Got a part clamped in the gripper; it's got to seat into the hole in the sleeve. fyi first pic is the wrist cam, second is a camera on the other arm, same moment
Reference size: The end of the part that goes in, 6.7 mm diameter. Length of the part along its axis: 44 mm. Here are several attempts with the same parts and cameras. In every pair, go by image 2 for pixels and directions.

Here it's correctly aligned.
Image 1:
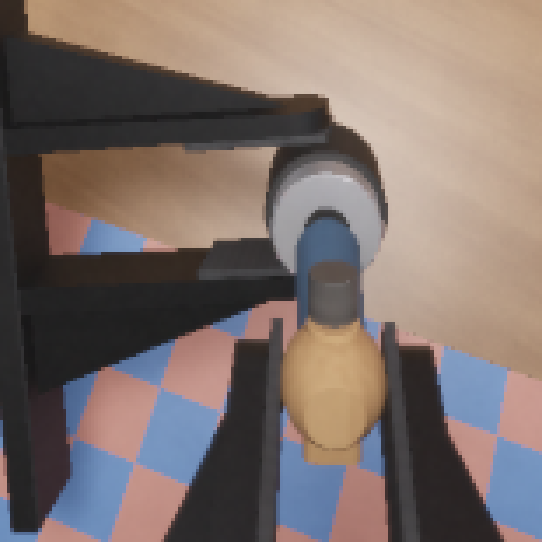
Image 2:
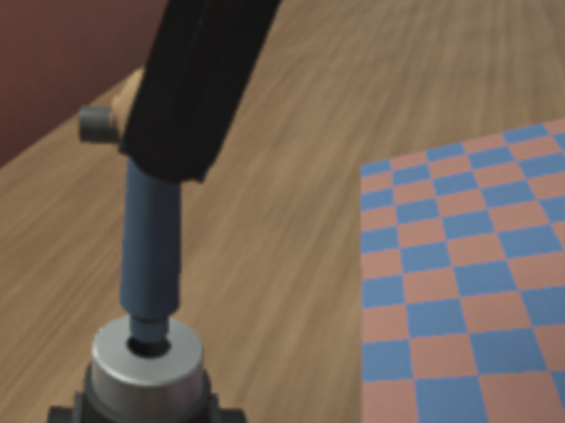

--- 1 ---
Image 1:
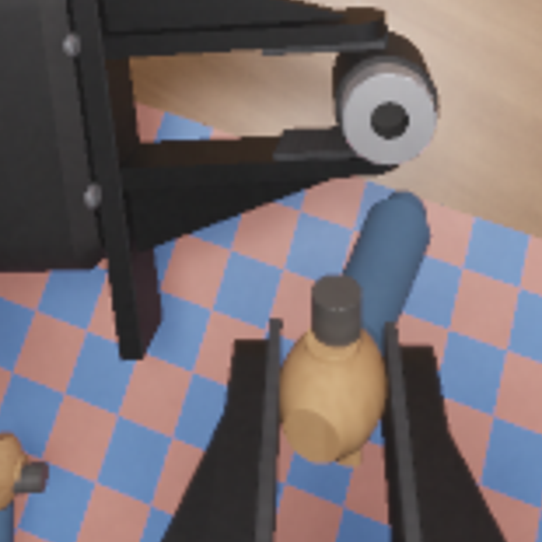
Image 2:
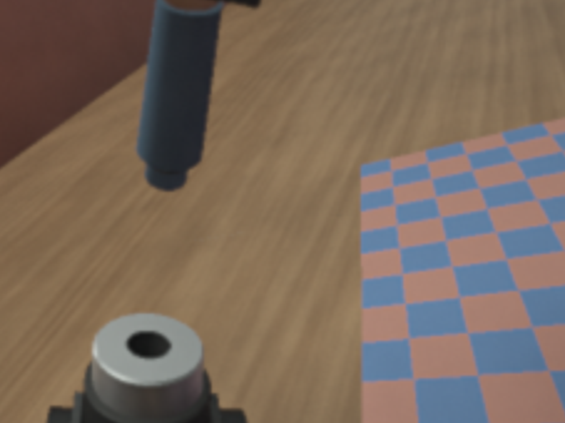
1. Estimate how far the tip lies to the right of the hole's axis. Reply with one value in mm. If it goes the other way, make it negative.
1.9

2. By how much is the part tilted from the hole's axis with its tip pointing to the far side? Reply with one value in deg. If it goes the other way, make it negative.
20

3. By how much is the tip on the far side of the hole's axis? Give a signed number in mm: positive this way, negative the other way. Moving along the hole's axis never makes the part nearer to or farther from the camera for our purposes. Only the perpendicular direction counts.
-0.2
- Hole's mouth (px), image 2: [148, 344]
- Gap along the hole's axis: 29.5 mm

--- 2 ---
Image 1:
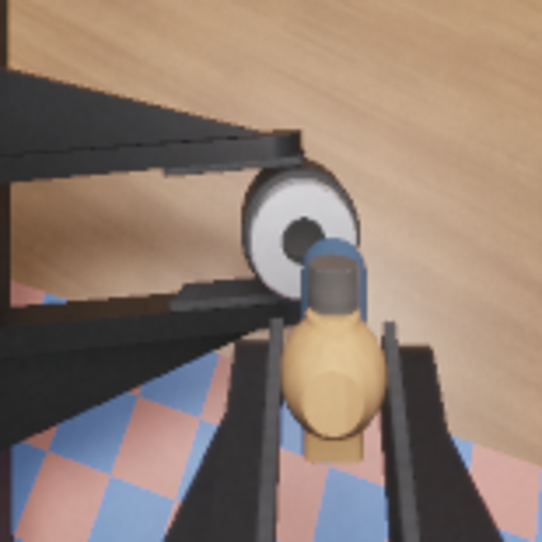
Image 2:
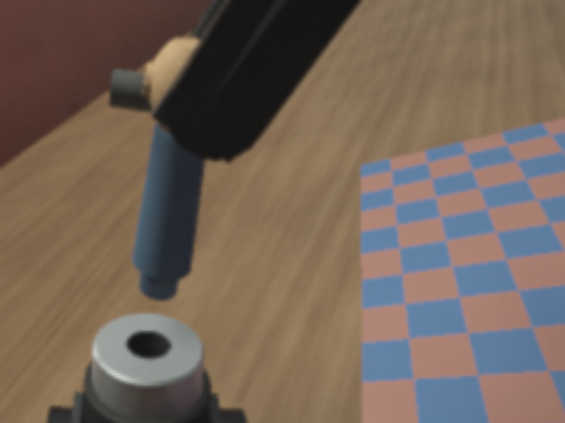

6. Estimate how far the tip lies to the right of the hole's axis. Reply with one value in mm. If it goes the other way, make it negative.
1.3

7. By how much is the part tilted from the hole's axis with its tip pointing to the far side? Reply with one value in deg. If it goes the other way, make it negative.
7

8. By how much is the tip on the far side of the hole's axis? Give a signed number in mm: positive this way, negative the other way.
4.4
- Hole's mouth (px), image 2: [148, 344]
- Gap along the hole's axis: 7.8 mm
